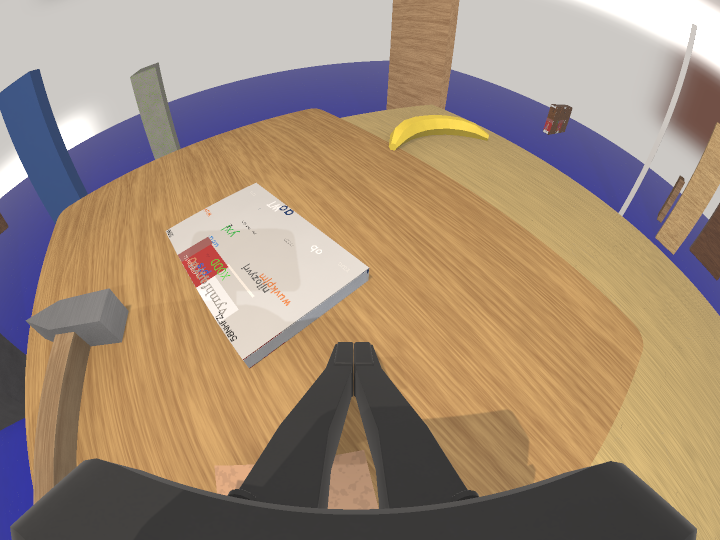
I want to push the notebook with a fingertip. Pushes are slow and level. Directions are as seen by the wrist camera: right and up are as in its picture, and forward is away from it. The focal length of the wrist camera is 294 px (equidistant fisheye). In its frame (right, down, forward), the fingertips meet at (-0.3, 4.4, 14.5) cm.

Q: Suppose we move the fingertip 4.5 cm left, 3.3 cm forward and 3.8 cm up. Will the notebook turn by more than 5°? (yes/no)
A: no

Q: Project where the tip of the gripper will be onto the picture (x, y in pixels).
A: (282, 279)

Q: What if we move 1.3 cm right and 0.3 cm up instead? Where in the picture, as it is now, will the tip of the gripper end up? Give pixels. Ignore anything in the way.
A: (379, 351)

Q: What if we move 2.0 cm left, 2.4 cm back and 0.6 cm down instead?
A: (308, 383)

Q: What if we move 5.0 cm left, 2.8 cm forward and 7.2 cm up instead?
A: (273, 225)

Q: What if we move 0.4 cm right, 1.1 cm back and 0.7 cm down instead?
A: (362, 377)

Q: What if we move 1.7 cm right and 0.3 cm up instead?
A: (386, 351)
